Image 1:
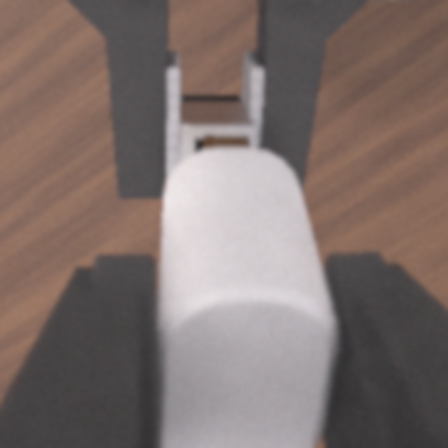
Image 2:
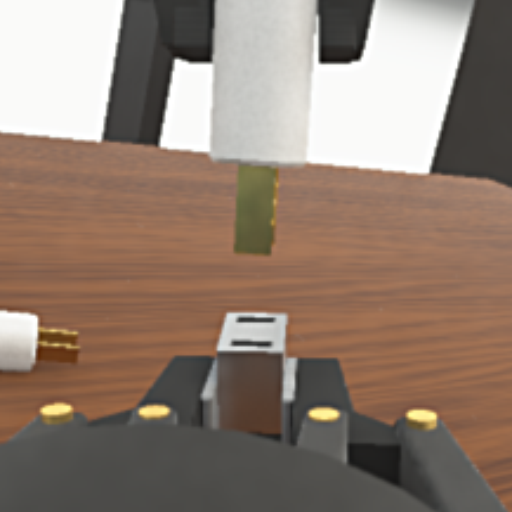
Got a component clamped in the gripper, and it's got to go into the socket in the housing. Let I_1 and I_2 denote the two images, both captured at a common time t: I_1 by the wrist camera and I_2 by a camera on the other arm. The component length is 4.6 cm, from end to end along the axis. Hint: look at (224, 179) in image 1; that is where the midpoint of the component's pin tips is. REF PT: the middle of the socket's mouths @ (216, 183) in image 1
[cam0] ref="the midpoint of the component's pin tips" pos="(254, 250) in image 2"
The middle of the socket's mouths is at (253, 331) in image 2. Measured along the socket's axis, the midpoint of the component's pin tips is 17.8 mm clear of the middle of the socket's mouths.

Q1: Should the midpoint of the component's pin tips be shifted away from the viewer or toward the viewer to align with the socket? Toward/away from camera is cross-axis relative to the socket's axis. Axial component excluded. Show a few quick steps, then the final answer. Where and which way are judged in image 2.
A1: Image 2: tip at (254, 250), socket at (253, 331)
Image 1: tip at (224, 179), socket at (216, 183)
Let g be the gap along the axis, d the offset away from image 2's camera, and s the offset to the right in image 2
s ≈ 0.3 mm
In image 2 it looks 14.2 mm out along the axis: 0.93 g + 0.36 d = 14.2
In image 1 it looks -0.1 mm out along the axis: 0.34 g + 0.92 d - 0.21 s = -0.1
Solving: g = 17.8 mm, d = -6.6 mm
Final answer: away

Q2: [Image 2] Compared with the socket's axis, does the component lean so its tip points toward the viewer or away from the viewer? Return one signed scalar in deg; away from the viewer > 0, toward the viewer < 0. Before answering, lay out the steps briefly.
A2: If it were straight, the component would be seen about 74° from end-on
It's seen about 82° from end-on
Its tail end leans 82 - 74 = 8° away from the viewer, so its tip points toward the viewer
Final answer: -8

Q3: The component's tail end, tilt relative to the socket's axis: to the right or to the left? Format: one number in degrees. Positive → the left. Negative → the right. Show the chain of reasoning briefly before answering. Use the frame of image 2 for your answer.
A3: Tip at (254, 250)
30 mm back along its center line: (264, 75)
If it were straight, that would be at (254, 75)
The difference has a component of 10.3 px to the right
At about 5.94 px/mm, that's 10.3 / 5.94 = 1.7 mm
Its tail end leans asin(1.7 / 30) = 3° that way, so its tip points to the left
Final answer: -3

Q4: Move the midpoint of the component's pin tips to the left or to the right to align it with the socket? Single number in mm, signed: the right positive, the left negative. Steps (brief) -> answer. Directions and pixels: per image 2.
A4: Tip at (254, 250), socket at (253, 331)
Gap along the axis ≈ 17.8 mm
Pushed straight in, it lands at (255, 344)
Its miss has a component of 1.5 px to the right
Scale that way ≈ 5.38 px/mm
Offset = 1.5 / 5.38 = 0.3 mm
Final answer: -0.3

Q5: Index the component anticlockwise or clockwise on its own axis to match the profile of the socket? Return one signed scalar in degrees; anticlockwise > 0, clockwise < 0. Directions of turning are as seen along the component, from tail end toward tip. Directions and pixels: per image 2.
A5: 0

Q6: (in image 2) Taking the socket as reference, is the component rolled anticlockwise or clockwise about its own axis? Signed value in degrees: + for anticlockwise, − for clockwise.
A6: 0
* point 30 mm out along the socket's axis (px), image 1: (236, 258)
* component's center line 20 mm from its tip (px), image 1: (231, 255)
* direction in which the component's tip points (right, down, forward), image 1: [0.07, -0.42, 0.90]
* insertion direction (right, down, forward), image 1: [0.02, -0.29, 0.96]
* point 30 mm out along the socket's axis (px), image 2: (253, 174)
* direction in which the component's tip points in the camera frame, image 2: [-0.06, 0.98, 0.16]
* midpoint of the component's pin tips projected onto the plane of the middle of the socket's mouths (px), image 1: (213, 144)

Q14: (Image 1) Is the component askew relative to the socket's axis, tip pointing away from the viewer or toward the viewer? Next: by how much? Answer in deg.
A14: 7 degrees toward

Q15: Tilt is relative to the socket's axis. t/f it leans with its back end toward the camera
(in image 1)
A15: false

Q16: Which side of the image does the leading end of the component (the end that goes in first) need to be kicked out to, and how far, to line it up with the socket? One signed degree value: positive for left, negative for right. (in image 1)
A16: 5°

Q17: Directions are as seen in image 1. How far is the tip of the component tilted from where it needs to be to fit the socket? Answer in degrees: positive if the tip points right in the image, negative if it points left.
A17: +5°
